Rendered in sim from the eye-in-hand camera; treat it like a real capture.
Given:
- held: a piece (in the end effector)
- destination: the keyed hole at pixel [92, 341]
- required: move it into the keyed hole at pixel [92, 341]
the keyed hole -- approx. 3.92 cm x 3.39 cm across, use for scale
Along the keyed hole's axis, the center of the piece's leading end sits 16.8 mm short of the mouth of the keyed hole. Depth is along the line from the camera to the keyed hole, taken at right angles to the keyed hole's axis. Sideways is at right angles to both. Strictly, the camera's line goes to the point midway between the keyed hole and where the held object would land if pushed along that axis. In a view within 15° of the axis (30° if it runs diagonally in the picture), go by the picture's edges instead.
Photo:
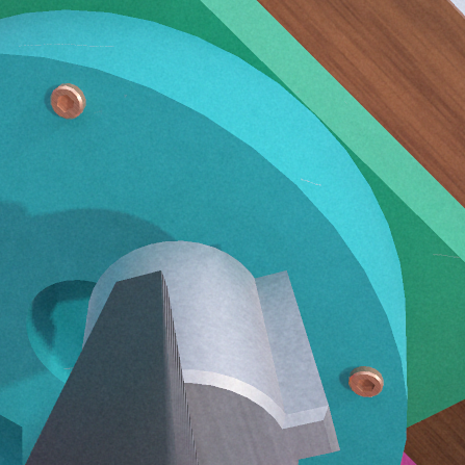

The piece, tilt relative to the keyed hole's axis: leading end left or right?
Left
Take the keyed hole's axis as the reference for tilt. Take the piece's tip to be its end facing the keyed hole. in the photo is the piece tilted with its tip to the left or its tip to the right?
left
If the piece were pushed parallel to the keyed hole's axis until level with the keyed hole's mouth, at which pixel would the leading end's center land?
[197, 266]
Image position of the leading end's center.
[176, 314]
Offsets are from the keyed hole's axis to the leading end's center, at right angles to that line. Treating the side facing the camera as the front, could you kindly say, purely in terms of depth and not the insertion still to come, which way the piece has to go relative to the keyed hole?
Toward the back
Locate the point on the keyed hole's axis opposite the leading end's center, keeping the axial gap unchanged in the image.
[64, 389]
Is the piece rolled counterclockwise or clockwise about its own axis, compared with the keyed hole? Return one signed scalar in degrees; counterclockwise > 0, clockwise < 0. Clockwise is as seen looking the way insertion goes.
-32
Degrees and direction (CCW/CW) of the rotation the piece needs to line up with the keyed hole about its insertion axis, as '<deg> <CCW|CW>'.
32 CCW
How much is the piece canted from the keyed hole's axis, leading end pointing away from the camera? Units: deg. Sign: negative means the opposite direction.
8
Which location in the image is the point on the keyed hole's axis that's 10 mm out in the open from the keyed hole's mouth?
[76, 369]
